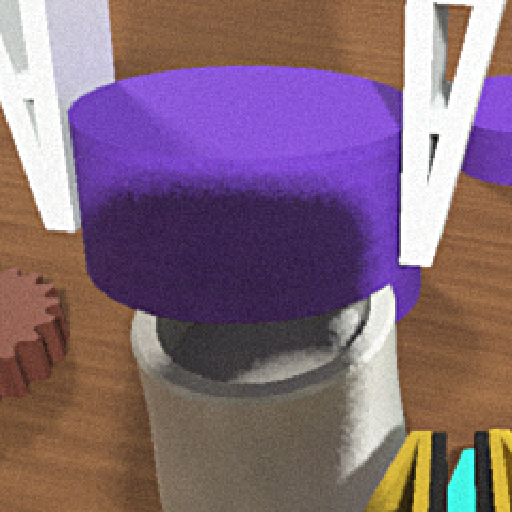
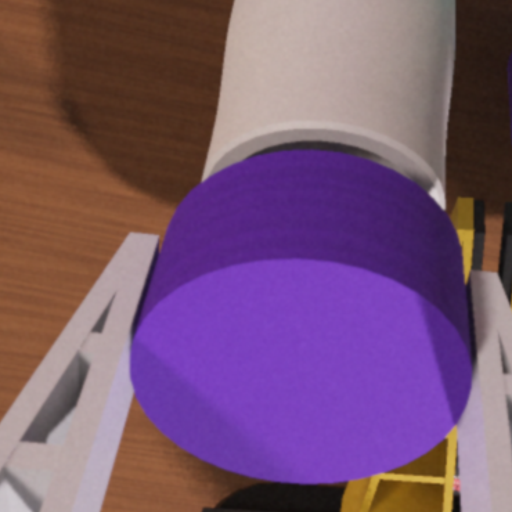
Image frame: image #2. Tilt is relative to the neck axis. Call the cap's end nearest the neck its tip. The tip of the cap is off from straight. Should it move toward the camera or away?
toward

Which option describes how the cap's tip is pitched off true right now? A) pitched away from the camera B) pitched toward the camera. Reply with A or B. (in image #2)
A
